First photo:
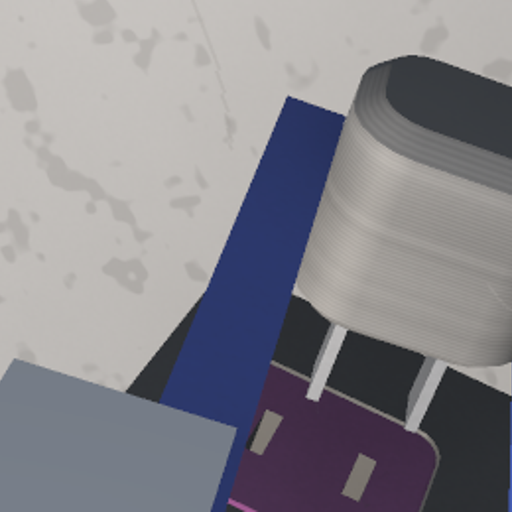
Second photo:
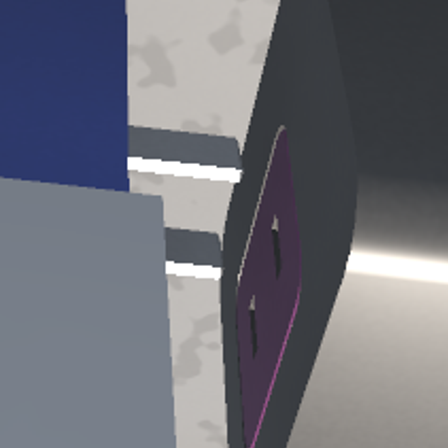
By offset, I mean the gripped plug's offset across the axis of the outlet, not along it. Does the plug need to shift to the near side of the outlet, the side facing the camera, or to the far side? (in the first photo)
near
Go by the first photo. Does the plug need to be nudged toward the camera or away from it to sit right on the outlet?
Toward it
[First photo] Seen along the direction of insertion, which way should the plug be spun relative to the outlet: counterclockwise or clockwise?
It should be spun clockwise.
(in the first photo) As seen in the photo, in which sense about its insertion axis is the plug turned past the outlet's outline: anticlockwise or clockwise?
anticlockwise
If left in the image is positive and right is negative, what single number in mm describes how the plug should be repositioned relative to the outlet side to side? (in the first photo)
+3 mm
